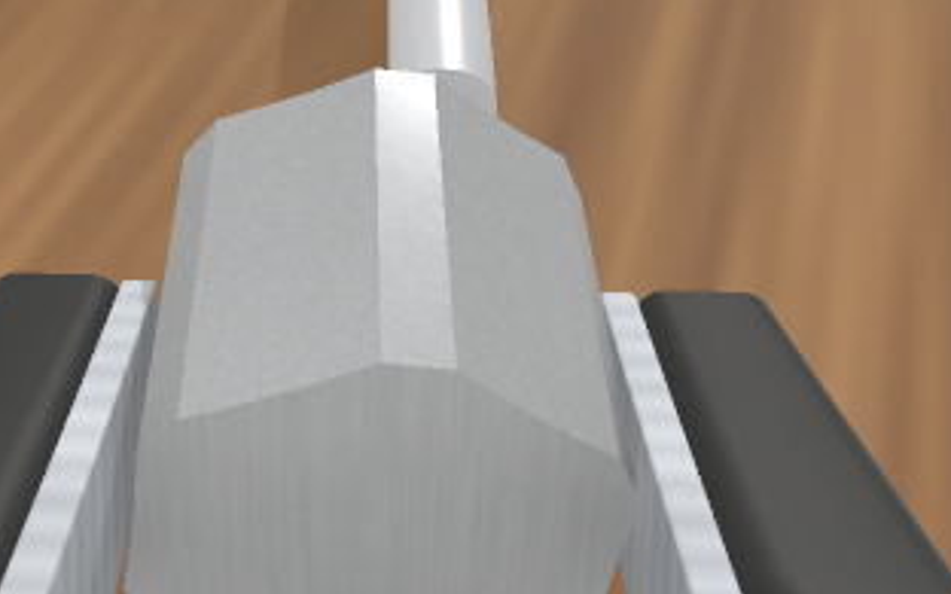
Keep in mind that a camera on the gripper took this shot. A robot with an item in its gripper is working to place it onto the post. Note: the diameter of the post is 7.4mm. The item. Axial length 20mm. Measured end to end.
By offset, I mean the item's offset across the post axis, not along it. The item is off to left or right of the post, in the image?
Left
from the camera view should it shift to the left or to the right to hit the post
to the right
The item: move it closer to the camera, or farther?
Farther
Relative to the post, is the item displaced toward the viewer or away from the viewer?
Toward the viewer
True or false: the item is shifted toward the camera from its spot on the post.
True
